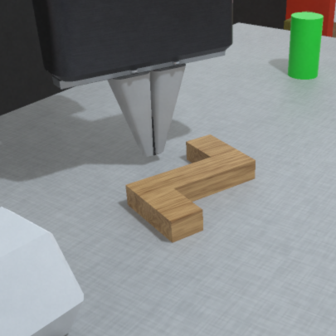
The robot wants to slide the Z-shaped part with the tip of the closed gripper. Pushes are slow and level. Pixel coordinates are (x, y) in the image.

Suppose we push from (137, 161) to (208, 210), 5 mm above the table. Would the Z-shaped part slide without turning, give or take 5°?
No.
